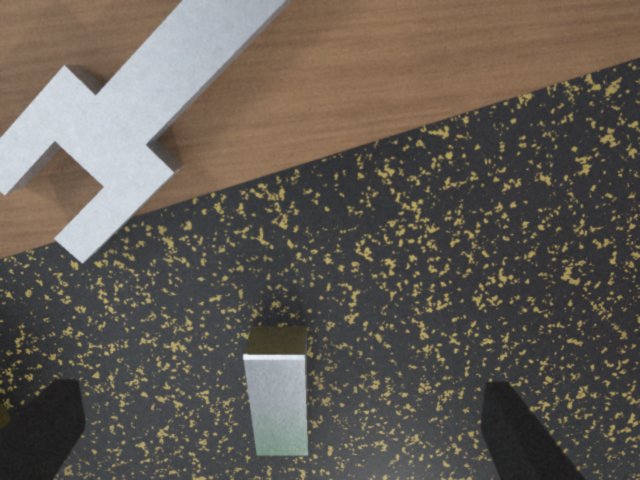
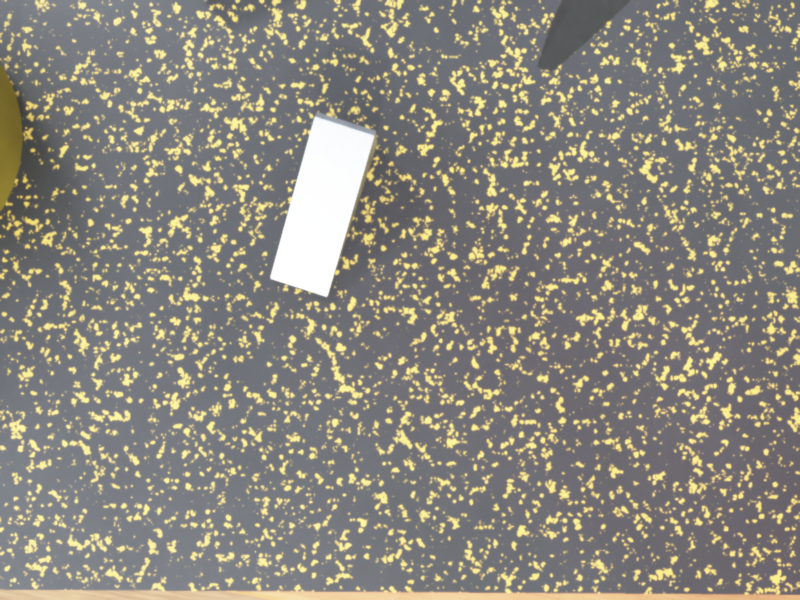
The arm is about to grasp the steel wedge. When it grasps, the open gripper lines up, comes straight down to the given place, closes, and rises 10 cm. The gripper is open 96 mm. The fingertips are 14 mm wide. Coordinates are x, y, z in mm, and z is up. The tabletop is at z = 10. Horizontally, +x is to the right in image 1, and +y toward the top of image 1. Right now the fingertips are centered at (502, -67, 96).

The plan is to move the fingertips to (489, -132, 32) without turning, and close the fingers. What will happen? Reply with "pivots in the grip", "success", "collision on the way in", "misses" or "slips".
misses

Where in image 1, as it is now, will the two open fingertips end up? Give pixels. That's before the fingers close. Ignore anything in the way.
(142, 440) and (385, 442)

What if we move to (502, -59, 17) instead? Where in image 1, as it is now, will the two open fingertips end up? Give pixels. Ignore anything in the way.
(170, 254) and (425, 255)
